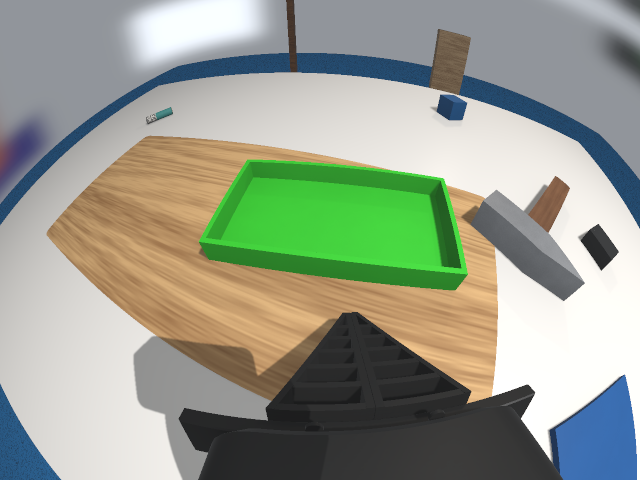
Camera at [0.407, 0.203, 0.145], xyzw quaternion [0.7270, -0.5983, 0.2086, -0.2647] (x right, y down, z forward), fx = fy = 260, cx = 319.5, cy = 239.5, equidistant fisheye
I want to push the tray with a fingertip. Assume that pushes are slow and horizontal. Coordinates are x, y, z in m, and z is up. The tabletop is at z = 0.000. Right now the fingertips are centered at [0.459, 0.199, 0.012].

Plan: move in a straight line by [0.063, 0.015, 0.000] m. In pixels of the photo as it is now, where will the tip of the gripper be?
[340, 233]

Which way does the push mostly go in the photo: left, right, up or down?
up

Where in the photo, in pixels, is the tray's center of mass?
[337, 217]

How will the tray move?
It slides along with almost no turn.

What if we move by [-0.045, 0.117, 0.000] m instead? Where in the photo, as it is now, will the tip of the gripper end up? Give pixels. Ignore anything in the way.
[141, 343]

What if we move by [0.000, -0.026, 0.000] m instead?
[396, 330]
